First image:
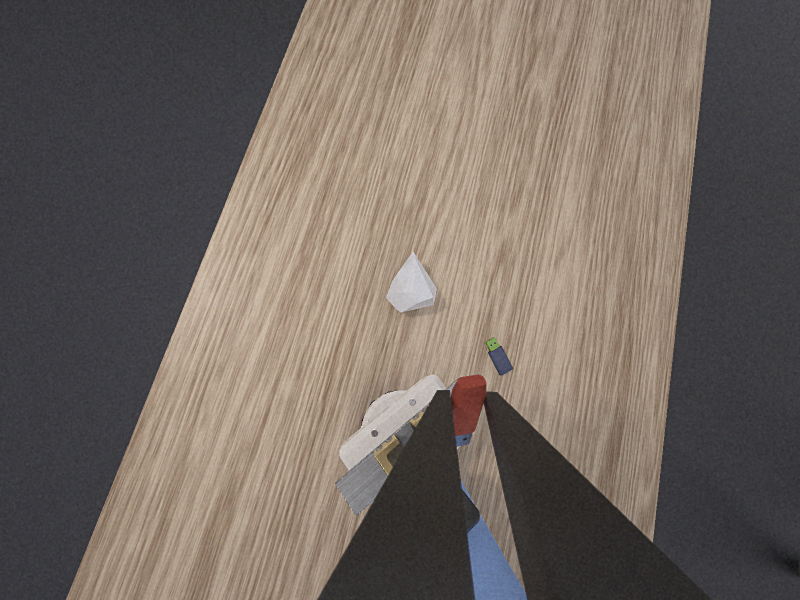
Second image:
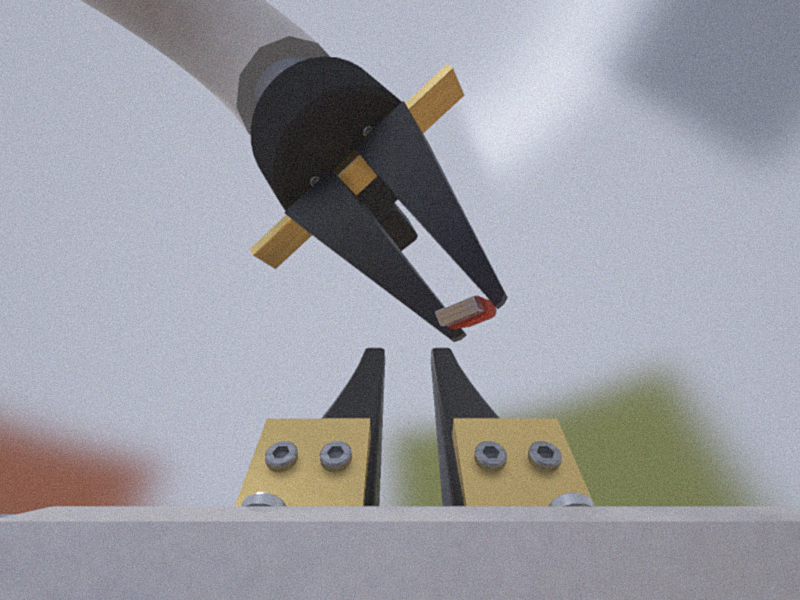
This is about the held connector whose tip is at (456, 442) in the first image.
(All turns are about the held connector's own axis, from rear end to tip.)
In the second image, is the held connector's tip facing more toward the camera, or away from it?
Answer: Toward
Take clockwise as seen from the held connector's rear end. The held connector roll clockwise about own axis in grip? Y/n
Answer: No
